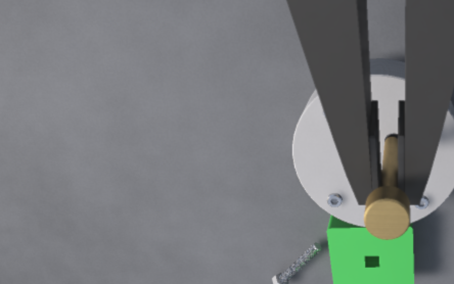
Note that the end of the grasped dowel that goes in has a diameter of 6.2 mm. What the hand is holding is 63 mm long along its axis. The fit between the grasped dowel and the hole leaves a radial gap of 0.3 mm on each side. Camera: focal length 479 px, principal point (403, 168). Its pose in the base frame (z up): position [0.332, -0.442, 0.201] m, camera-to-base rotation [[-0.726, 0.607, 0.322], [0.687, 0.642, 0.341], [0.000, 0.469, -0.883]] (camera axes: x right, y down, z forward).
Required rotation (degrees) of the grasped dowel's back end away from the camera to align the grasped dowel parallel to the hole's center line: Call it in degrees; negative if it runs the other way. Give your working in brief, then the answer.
If it were straight, the grasped dowel would be seen about 25° from end-on
It's seen about 20° from end-on
Its back end leans 25 - 20 = 5° towards the camera, so its tip points away from the camera
=> +5
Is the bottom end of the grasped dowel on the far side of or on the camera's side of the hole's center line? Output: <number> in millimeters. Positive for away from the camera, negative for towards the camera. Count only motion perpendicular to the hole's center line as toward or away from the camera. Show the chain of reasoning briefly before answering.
Tip at (391, 143), hole at (394, 141)
Gap along the axis ≈ 0.4 mm
Pushed straight in, it lands at (392, 143)
Its miss has a component of 2.0 px away from the camera
Scale that way ≈ 2.22 px/mm
Offset = 2.0 / 2.22 = 0.9 mm
=> +0.9
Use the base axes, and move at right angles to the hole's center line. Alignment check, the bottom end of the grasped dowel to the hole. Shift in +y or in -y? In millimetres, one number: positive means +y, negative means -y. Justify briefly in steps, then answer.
Move right ≈ 0.9 mm, along [-0.69, 0.72, 0.00]
Move away from the camera ≈ -0.9 mm, along [0.72, 0.69, 0.00]
y: 0.9 × 0.72 + -0.9 × 0.69 = 0.0 mm
=> 0.0
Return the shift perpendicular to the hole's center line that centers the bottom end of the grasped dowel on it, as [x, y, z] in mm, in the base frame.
[-1.2, 0.0, 0.0]
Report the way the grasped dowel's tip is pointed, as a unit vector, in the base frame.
[0.06, 0.06, -1.00]
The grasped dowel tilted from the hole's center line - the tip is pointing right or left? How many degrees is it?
0 deg
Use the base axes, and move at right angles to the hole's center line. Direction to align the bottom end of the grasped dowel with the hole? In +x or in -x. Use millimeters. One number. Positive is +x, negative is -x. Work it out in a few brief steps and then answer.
Move right ≈ 0.9 mm, along [-0.69, 0.72, 0.00]
Move away from the camera ≈ -0.9 mm, along [0.72, 0.69, 0.00]
x: 0.9 × -0.69 + -0.9 × 0.72 = -1.3 mm
=> -1.3
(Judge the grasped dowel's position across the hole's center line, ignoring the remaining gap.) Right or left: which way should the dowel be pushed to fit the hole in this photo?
It should be pushed to the right.
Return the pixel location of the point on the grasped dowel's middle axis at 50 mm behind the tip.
(388, 199)
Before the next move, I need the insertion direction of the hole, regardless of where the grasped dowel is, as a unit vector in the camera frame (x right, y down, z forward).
[0.00, -0.47, 0.88]
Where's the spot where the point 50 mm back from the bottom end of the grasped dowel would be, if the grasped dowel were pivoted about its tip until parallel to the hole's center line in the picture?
(388, 210)
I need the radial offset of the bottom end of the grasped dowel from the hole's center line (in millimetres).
1.2 mm
